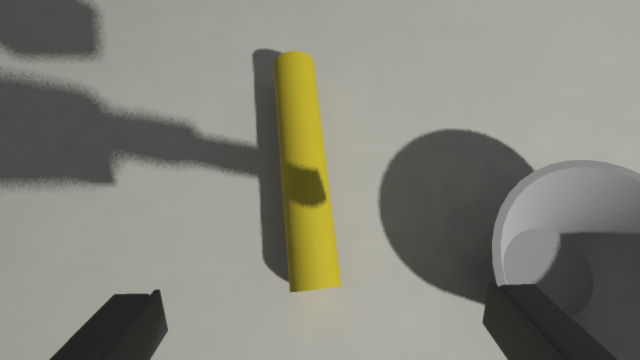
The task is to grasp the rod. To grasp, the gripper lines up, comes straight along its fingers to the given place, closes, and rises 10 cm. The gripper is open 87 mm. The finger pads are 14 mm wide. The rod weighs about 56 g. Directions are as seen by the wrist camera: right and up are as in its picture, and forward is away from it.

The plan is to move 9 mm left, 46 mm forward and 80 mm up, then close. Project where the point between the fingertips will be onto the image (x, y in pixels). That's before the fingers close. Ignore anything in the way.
(301, 71)

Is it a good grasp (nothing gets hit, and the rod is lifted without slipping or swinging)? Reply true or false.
false
